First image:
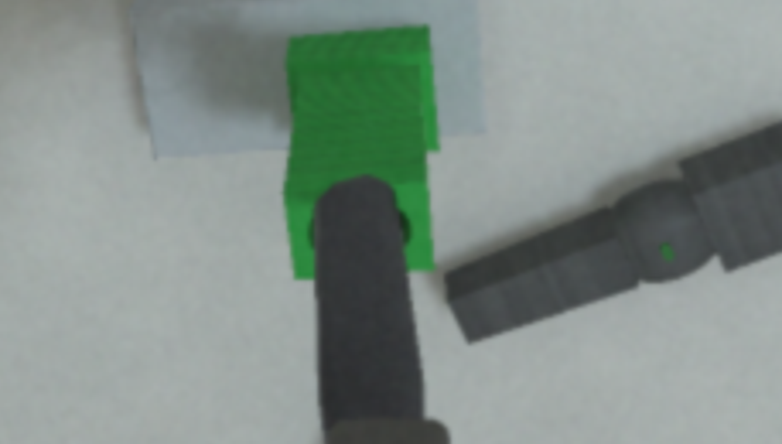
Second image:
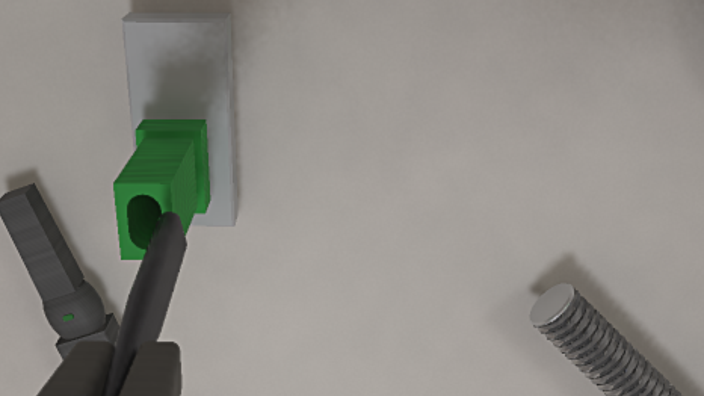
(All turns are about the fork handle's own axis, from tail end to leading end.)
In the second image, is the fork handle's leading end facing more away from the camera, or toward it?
Away
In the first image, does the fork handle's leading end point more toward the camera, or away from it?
Away
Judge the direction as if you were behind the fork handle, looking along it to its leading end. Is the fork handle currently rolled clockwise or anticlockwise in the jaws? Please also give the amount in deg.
Anticlockwise, 11°
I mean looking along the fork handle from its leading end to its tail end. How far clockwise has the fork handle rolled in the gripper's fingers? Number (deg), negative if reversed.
11
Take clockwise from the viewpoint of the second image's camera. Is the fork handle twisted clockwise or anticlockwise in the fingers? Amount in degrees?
Anticlockwise, 11°
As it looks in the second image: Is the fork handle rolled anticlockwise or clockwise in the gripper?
Anticlockwise
